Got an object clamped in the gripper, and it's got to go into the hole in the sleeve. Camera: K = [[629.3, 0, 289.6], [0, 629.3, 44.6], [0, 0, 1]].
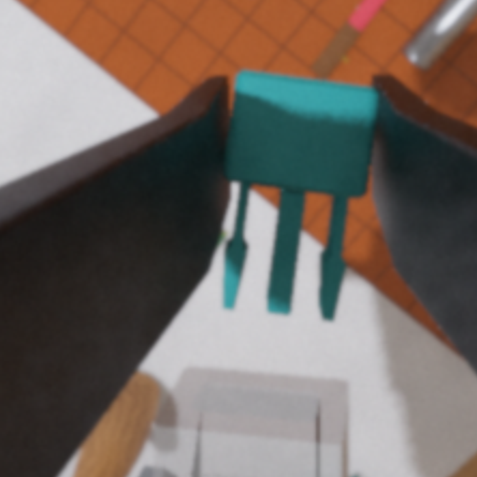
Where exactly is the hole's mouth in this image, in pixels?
(256, 401)

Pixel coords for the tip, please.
(277, 307)

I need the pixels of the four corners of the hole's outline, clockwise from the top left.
(202, 382), (320, 393), (315, 422), (188, 410)

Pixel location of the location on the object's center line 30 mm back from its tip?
(300, 132)

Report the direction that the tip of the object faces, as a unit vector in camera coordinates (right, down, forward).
[-0.13, 0.99, -0.07]

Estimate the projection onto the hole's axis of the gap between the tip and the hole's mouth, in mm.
16.7 mm

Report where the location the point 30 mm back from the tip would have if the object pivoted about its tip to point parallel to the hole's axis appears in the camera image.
(277, 133)

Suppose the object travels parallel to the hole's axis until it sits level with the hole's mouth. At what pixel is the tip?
(277, 403)

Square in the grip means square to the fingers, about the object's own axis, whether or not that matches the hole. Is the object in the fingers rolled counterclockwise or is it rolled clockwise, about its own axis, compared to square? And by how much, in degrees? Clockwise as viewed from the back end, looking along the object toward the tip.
Counterclockwise, 4°

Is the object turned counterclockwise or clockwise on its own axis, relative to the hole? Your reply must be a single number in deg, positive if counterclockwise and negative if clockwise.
11

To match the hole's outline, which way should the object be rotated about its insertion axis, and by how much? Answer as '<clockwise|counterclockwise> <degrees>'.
clockwise 11

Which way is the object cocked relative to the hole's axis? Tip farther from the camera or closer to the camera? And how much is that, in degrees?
Closer, 6°
